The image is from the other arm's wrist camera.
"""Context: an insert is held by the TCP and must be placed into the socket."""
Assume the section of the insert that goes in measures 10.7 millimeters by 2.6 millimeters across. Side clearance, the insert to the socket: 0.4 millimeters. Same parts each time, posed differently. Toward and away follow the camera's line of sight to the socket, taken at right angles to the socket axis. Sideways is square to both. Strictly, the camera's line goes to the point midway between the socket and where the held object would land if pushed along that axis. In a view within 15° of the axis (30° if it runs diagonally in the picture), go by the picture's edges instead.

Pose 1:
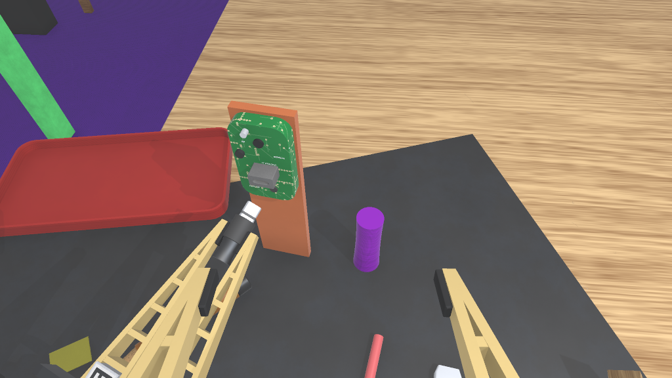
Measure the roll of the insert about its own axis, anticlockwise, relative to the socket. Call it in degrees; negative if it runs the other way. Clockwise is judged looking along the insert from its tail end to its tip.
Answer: -31

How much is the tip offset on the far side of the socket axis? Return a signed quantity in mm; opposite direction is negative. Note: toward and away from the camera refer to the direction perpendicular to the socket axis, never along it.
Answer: -2.8

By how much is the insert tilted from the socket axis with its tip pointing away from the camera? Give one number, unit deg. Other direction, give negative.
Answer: -20

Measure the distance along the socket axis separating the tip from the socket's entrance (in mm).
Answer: 21.0

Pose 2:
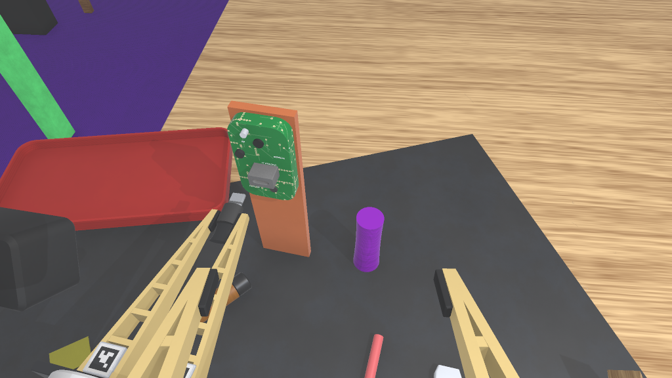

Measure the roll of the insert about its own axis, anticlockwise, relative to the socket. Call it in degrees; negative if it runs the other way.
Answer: 3

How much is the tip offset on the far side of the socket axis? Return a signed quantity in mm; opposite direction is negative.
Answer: 24.9

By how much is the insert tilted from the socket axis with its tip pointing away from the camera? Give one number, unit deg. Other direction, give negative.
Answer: 0

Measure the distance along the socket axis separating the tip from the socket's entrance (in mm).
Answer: 0.3

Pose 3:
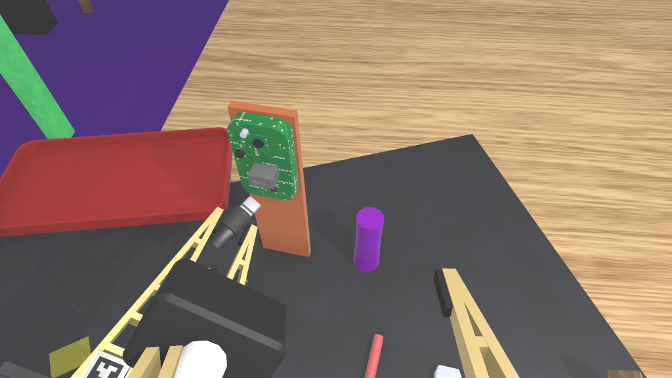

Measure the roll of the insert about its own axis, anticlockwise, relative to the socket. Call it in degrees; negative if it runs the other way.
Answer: -29

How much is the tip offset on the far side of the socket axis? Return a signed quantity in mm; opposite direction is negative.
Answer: 5.3

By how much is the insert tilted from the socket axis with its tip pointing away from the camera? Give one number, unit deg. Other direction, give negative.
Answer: -10

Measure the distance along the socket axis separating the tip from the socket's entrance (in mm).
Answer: 12.8

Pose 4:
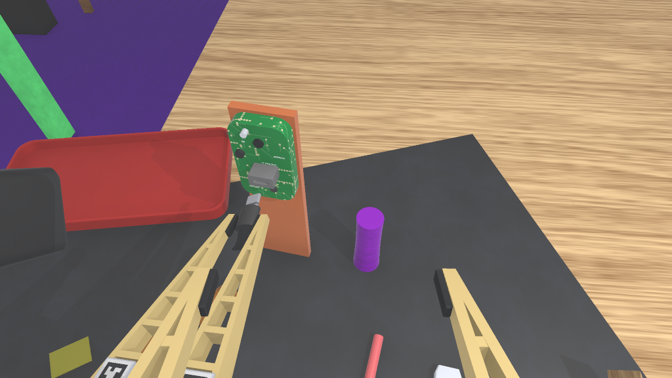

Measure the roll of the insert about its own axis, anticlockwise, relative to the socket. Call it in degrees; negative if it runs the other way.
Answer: 28

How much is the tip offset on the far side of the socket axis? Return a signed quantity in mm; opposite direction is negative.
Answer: 0.3

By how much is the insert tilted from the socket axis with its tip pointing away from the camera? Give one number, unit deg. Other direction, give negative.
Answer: 3

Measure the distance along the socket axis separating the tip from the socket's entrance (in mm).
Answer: 12.3

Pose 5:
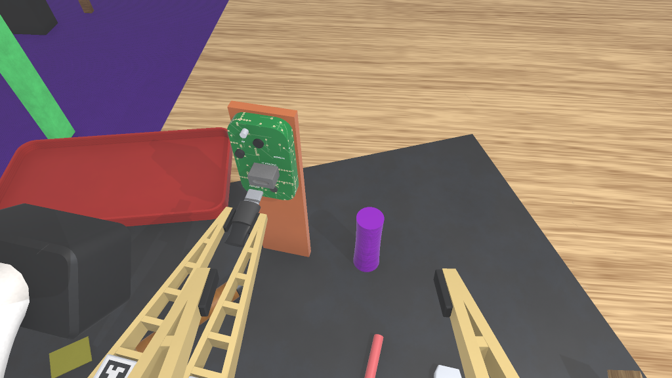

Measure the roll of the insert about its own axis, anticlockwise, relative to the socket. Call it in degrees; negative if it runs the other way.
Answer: -1

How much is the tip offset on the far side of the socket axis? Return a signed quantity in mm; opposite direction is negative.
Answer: -2.6

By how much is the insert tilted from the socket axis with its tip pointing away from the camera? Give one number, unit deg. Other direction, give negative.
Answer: -4

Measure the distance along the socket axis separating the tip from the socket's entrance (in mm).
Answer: 10.2

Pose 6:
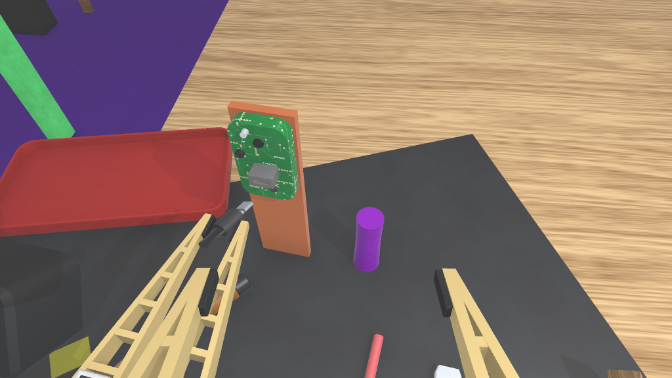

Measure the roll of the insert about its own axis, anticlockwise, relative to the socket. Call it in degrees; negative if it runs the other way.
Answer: 31

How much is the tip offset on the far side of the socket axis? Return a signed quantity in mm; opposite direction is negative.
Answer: -0.4

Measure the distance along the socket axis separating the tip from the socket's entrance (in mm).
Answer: 20.2

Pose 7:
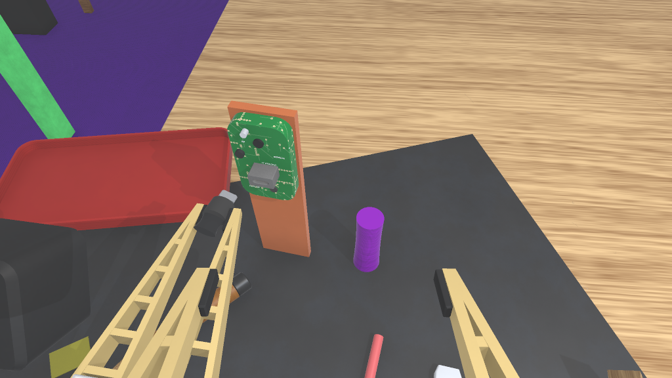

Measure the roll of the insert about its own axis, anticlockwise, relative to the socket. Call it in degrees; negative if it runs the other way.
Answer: -22

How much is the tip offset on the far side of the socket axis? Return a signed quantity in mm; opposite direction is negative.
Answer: -5.9

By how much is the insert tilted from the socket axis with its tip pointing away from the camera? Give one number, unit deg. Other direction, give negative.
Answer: 20

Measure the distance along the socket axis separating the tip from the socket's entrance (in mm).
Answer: 23.5

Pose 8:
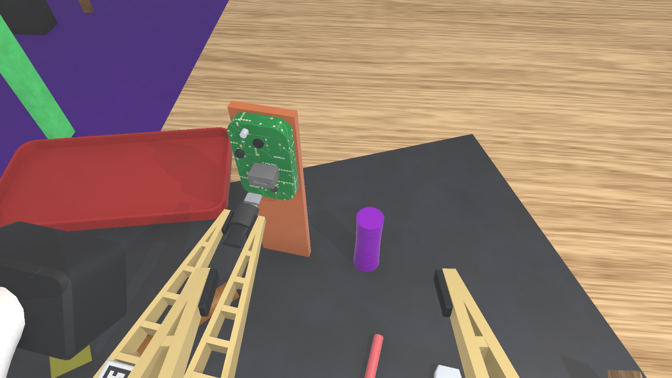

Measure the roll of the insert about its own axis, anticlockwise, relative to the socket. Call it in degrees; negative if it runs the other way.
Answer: 0

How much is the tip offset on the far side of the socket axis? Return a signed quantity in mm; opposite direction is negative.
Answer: 0.0

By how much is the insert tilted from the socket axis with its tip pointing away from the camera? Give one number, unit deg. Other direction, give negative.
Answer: 0

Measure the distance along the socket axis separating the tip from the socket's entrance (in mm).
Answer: 11.5
